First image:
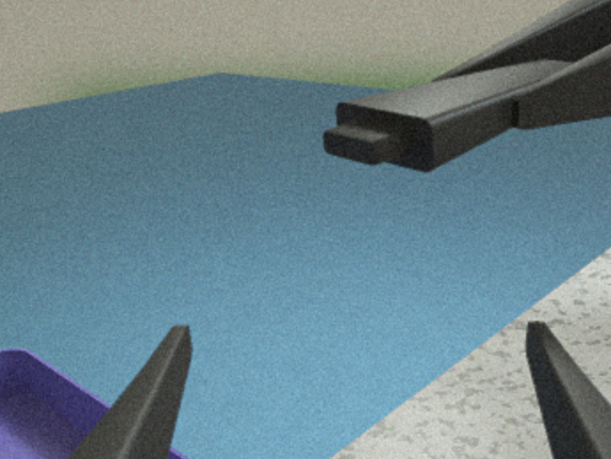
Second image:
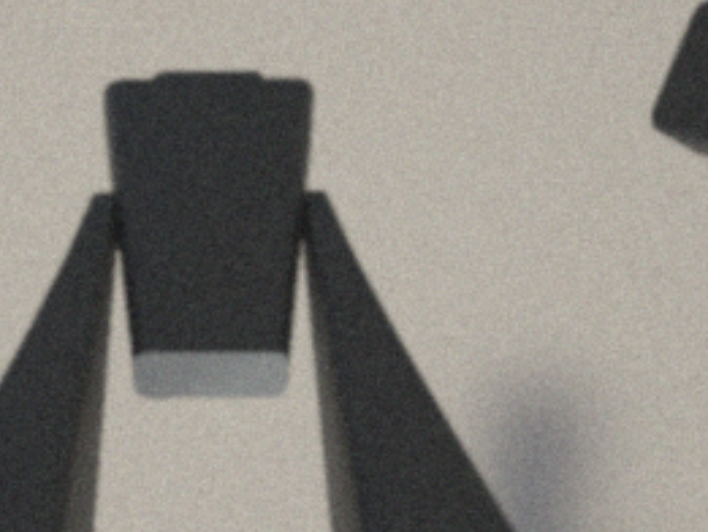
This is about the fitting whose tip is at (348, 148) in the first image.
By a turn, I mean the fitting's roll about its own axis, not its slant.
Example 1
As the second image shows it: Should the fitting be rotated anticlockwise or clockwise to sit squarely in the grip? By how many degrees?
0.0°
